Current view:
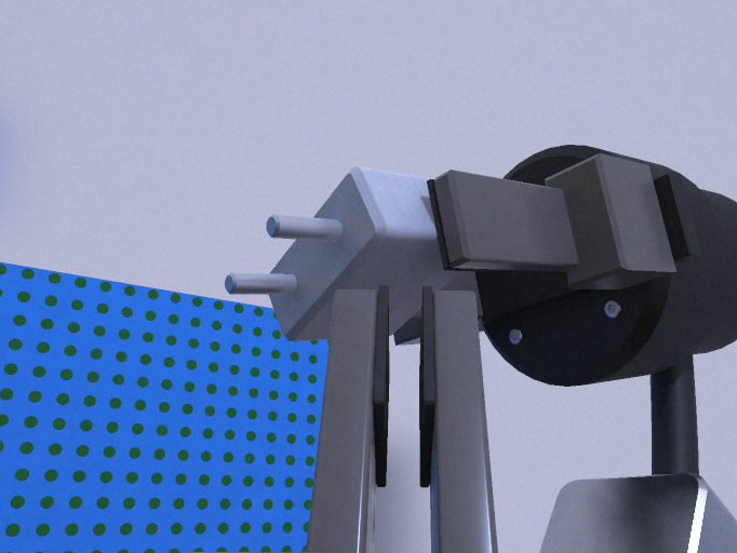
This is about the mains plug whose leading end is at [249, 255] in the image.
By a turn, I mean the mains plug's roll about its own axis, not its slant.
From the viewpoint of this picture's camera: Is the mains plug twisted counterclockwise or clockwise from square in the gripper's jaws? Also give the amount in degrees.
Counterclockwise, 19°
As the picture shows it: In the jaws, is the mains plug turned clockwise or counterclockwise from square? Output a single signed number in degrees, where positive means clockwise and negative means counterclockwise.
-19
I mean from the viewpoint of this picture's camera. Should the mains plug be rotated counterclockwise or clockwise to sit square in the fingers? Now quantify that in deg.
Clockwise, 19°
